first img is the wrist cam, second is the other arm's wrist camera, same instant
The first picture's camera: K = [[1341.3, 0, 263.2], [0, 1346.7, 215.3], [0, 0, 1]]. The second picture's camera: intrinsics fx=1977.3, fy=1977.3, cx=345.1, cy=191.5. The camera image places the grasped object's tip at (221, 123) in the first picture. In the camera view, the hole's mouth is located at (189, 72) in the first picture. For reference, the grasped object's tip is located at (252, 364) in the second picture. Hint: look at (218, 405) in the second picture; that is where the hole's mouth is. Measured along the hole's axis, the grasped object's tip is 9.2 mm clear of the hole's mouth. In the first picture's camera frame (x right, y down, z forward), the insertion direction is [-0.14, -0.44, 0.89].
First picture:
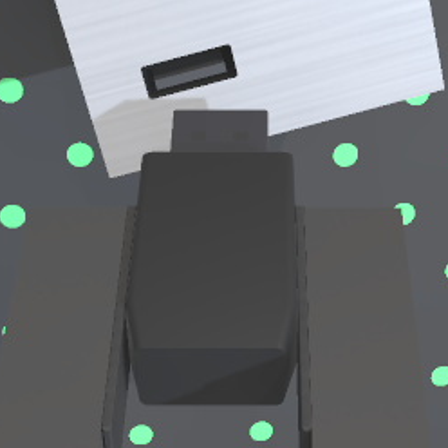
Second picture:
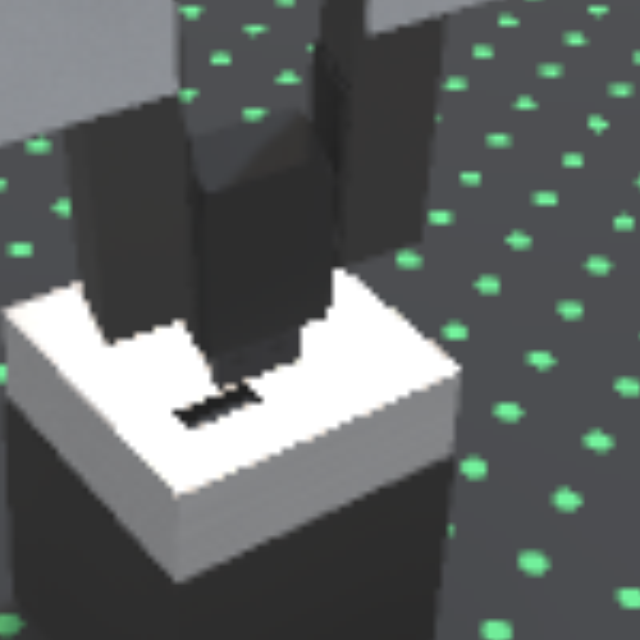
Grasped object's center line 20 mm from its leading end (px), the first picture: (216, 226)
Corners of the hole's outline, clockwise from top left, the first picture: (140, 67), (230, 43), (238, 76), (149, 100)
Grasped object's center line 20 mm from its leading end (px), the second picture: (252, 273)
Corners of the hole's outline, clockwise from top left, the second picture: (171, 412), (246, 381), (265, 399), (190, 431)
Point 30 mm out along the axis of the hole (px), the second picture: (224, 225)
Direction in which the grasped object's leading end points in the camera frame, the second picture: [-0.04, 0.64, 0.77]
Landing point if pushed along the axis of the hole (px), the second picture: (250, 417)
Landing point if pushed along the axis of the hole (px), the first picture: (213, 97)
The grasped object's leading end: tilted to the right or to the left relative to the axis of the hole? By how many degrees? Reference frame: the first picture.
11 degrees right
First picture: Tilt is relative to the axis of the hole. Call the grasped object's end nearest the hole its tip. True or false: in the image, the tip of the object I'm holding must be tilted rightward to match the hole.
False
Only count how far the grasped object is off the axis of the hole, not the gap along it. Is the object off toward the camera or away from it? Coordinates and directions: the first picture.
away
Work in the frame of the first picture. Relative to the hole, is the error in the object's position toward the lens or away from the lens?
Away from the lens
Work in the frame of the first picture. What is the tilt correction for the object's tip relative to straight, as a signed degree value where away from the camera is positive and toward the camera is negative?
+12°
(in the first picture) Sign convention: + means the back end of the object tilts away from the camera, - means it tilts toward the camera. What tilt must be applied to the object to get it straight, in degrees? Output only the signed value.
-12
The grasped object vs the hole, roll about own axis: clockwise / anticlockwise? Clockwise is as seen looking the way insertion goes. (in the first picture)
Clockwise
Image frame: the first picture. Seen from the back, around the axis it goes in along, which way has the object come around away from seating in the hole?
Clockwise
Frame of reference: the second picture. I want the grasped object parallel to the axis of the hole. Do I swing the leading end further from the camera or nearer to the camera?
Nearer
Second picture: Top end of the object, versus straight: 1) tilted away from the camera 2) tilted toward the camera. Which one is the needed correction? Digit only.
1
